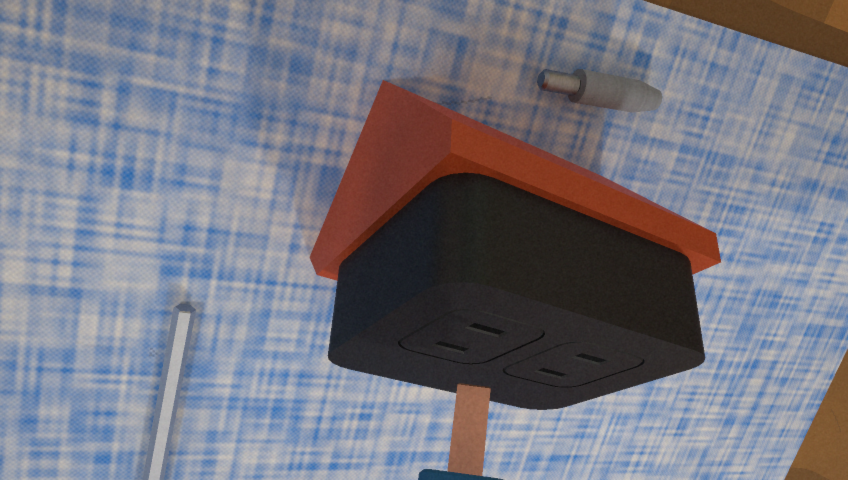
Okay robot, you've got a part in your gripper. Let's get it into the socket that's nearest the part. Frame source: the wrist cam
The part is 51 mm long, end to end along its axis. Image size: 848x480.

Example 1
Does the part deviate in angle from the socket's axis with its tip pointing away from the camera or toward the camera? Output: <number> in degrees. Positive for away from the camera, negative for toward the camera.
-1
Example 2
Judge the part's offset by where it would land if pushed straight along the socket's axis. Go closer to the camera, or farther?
Closer.
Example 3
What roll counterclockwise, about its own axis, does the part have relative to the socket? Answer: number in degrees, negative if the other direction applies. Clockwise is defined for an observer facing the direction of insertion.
32
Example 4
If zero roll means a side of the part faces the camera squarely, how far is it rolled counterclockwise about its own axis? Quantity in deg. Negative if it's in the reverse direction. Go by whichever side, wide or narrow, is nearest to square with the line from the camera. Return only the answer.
0
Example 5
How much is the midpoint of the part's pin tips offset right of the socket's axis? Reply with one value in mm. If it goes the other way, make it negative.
1.1
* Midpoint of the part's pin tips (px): (473, 394)
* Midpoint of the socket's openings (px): (469, 339)
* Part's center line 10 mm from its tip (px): (467, 445)
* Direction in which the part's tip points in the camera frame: [0.13, -0.88, 0.45]
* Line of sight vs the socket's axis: 69°
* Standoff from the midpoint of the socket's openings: 10.9 mm
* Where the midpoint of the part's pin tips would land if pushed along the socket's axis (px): (474, 342)
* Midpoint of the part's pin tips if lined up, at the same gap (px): (467, 391)
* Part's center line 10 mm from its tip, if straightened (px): (472, 445)
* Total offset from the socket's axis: 1.9 mm
